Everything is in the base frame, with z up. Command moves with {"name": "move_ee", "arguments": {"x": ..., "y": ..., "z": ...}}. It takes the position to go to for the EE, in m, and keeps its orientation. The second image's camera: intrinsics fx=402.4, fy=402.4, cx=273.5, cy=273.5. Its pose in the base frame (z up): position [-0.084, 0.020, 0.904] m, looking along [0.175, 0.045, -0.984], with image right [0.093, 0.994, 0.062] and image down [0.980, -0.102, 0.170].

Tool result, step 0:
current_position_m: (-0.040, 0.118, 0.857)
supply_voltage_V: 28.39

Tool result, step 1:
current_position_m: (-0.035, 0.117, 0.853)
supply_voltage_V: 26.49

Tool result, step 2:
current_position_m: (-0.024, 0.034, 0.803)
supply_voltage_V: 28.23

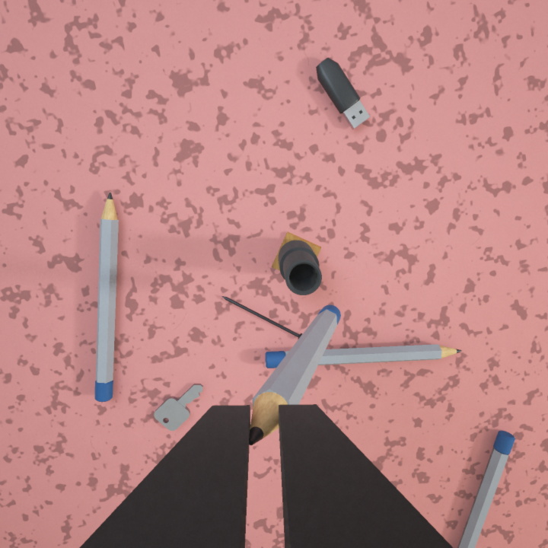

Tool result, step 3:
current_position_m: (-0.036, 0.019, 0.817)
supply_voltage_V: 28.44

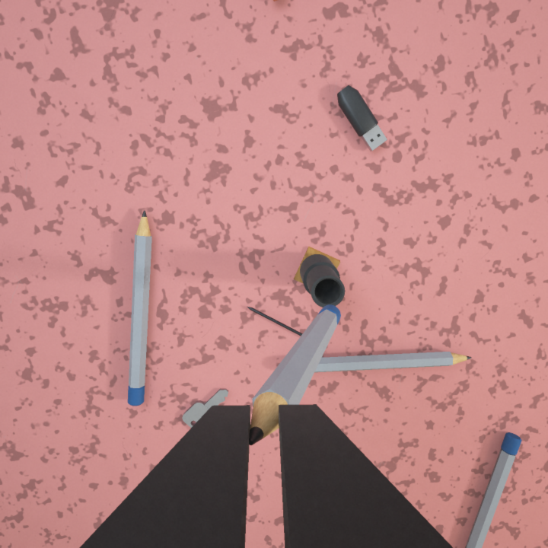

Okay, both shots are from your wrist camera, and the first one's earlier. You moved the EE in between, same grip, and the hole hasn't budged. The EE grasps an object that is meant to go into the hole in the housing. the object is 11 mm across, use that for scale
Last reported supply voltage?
28.44 V
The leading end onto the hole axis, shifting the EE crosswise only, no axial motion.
{"name": "move_ee", "arguments": {"x": -0.043, "y": 0.021, "z": 0.818}}
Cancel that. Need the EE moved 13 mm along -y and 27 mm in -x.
{"name": "move_ee", "arguments": {"x": -0.063, "y": 0.006, "z": 0.817}}
